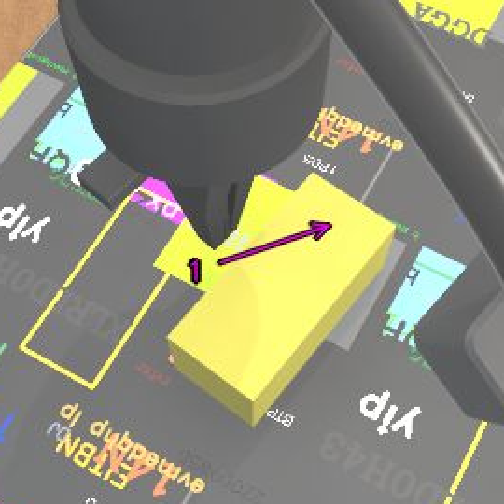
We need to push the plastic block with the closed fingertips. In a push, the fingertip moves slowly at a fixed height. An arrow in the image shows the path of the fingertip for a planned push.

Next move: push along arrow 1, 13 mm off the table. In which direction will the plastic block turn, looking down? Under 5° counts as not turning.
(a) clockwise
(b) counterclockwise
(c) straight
a
